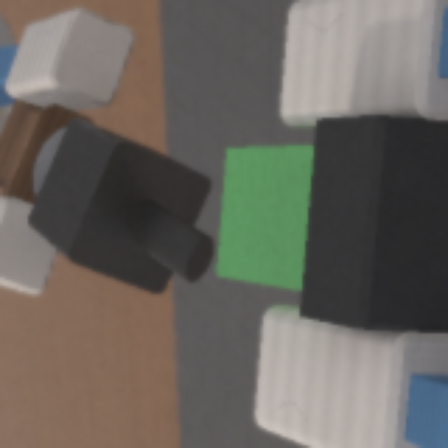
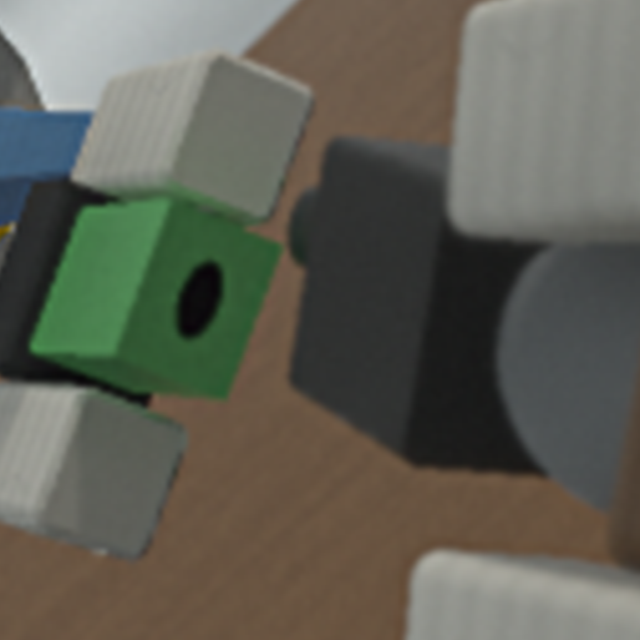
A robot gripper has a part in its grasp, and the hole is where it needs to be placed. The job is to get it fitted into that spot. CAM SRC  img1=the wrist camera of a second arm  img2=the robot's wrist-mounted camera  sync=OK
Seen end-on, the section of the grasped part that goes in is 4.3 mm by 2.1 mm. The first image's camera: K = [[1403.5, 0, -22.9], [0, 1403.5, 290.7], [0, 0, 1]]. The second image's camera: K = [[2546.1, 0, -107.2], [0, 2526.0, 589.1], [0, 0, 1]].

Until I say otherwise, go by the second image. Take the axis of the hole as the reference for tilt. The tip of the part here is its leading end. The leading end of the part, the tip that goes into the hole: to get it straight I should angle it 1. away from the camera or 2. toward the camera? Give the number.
2

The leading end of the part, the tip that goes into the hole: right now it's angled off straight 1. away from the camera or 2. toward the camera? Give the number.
1

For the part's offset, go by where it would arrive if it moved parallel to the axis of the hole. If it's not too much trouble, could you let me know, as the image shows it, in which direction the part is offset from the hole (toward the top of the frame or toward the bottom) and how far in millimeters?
Toward the top of the frame, 3.8 mm

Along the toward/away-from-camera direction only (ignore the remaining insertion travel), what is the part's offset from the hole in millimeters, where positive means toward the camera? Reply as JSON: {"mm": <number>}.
{"mm": -1.6}

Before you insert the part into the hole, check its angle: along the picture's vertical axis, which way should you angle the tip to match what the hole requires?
Down

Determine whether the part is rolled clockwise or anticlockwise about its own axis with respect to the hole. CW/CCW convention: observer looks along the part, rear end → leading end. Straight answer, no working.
anticlockwise

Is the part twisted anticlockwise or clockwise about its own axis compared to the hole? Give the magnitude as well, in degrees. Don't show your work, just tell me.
anticlockwise, 17 degrees
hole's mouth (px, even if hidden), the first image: (266, 215)
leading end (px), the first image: (200, 260)
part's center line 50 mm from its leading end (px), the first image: (40, 152)
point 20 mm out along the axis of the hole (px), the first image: (166, 208)
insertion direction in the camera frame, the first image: [0.25, 0.08, -0.97]
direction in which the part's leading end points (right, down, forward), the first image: [0.22, 0.27, -0.94]
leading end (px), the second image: (306, 226)
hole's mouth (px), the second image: (199, 300)
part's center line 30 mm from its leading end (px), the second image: (549, 335)
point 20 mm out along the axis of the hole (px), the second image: (347, 299)
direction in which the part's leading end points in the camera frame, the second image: [-0.18, -0.29, 0.94]
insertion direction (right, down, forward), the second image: [-0.25, -0.11, 0.96]
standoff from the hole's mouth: 11.6 mm
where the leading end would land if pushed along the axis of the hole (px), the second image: (223, 232)
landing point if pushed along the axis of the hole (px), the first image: (261, 269)

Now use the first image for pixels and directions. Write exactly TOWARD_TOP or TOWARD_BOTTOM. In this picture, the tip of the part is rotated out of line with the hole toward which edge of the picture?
TOWARD_BOTTOM

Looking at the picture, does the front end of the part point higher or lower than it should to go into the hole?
lower
